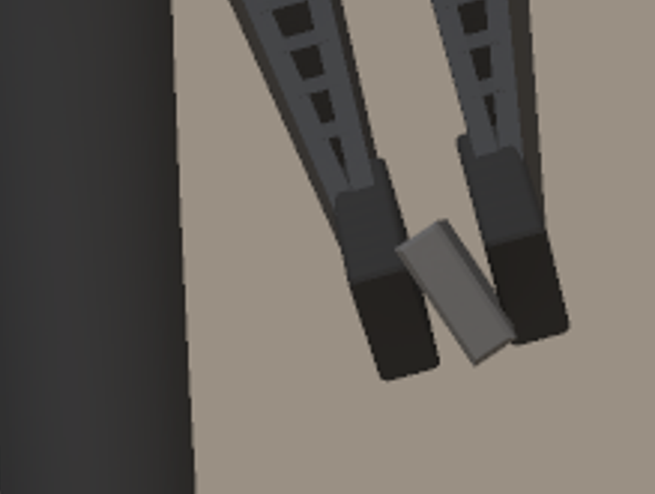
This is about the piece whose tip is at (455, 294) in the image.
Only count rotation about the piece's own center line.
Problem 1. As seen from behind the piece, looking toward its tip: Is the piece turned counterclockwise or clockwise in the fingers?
clockwise
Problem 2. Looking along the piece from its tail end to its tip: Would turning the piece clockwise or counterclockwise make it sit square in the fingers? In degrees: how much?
counterclockwise, 19°
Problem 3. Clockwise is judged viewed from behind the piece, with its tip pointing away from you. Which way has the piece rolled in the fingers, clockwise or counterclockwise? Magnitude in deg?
clockwise, 19°
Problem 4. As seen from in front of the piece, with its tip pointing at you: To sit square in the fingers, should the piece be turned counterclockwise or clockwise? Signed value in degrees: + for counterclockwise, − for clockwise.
-19
